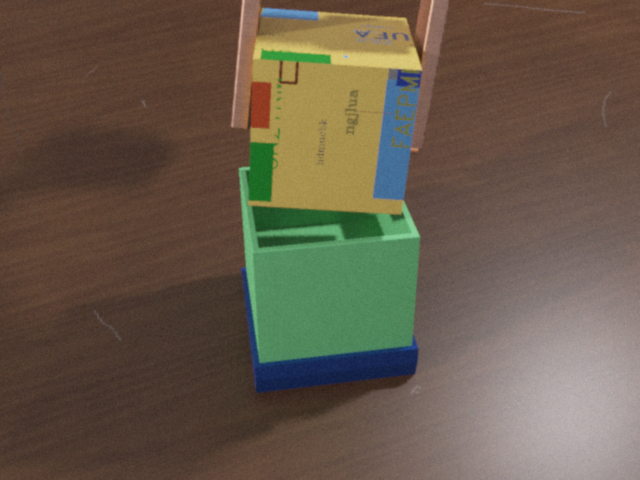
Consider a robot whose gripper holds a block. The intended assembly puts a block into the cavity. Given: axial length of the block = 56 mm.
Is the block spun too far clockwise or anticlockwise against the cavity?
clockwise
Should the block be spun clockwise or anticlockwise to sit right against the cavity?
anticlockwise
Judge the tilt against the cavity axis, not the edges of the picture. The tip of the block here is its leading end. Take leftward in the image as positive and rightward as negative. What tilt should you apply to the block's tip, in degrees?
-4.6°
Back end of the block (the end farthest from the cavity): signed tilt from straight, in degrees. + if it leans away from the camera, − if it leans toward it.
3.0°
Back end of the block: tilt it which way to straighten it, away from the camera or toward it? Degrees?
Toward the camera, 3.0°
